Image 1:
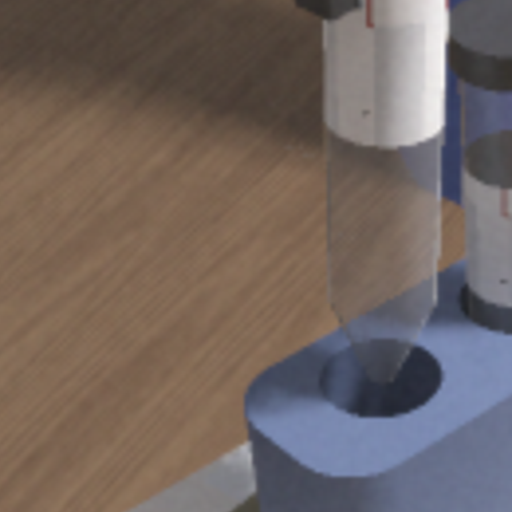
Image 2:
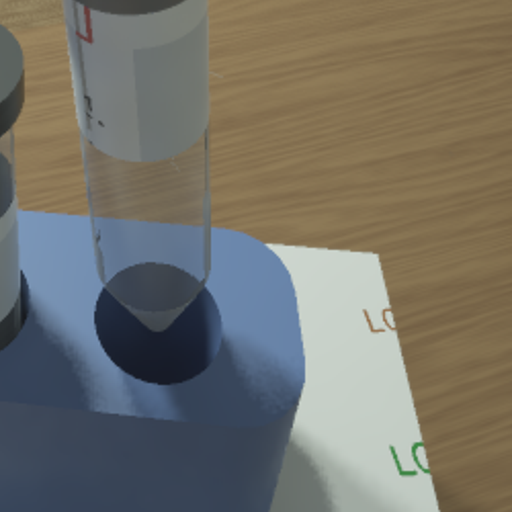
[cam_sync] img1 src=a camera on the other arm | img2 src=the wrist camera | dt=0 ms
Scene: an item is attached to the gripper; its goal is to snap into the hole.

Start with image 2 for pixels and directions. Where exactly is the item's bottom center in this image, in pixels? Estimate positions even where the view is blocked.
(157, 318)
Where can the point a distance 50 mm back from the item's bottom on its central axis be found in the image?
(143, 124)
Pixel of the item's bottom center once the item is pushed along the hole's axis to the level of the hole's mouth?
(157, 319)
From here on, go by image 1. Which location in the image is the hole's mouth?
(381, 377)
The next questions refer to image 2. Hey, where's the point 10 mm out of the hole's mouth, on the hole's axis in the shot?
(161, 286)
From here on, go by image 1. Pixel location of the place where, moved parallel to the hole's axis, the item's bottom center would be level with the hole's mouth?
(381, 377)
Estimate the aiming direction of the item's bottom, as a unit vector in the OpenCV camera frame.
[-0.06, 0.75, 0.66]
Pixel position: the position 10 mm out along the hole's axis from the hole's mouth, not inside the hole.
(377, 335)
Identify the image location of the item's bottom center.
(381, 375)
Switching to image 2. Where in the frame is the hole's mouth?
(157, 319)
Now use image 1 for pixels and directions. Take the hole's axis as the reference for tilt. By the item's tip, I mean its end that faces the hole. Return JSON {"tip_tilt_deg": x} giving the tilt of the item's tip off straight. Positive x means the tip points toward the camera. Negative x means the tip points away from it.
{"tip_tilt_deg": 3.5}
